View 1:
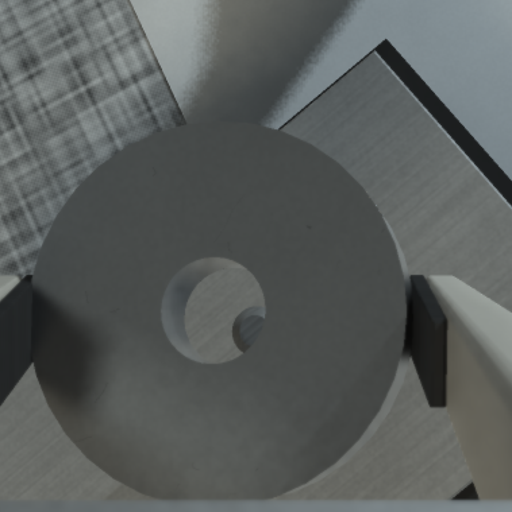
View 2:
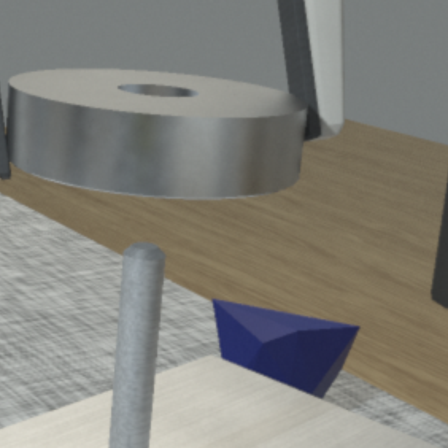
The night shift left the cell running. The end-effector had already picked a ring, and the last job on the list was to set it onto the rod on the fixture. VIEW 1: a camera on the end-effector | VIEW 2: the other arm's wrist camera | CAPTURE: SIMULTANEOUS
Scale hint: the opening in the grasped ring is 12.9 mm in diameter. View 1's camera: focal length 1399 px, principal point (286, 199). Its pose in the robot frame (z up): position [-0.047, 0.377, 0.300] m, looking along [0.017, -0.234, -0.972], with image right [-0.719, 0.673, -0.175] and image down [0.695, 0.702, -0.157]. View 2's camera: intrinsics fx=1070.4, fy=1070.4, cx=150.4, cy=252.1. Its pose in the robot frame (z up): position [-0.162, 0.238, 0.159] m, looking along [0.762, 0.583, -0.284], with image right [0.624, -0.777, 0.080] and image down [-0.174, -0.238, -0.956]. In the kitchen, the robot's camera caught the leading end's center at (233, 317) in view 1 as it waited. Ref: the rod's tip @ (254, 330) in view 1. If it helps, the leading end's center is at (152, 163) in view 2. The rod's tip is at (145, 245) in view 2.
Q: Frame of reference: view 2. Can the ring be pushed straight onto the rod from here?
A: Yes. It's lined up and straight, so slide it straight on.
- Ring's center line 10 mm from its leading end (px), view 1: (215, 311)
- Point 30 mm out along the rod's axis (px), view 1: (204, 314)
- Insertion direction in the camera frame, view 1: [0.18, 0.16, 0.97]
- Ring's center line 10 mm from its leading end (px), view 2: (157, 100)
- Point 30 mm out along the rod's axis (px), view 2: (160, 61)
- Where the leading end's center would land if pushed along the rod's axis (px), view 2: (145, 247)
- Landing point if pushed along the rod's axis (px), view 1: (254, 325)
